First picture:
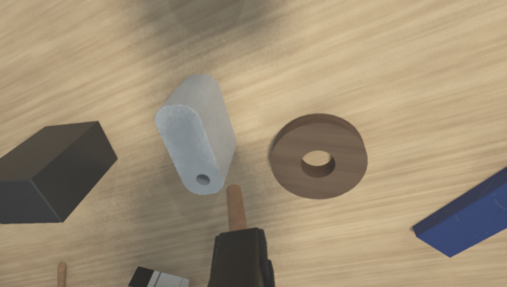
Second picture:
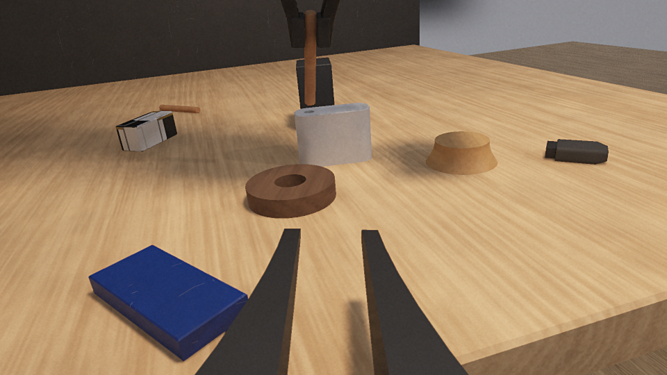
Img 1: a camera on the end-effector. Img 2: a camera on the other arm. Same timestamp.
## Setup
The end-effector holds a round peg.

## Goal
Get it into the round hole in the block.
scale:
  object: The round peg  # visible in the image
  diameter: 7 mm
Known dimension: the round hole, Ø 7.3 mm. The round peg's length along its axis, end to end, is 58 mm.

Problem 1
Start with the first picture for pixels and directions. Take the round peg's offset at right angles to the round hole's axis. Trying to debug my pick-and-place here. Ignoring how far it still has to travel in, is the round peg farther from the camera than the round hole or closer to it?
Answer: Closer

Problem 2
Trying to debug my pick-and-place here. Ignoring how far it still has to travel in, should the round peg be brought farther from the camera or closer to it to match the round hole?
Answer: Farther

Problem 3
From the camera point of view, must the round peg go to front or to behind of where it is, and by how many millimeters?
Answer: To behind, 10 mm

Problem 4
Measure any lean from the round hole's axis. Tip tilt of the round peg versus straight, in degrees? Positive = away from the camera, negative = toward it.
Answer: +13°

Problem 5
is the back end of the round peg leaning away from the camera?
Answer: no

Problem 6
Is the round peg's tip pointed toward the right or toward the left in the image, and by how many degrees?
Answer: Toward the left, 11°

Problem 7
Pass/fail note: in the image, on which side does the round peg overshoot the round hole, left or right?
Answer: Right

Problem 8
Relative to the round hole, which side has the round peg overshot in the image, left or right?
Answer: Right

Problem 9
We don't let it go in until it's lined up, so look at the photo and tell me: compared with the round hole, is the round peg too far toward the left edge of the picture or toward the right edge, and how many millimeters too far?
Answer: Toward the right edge, 15 mm
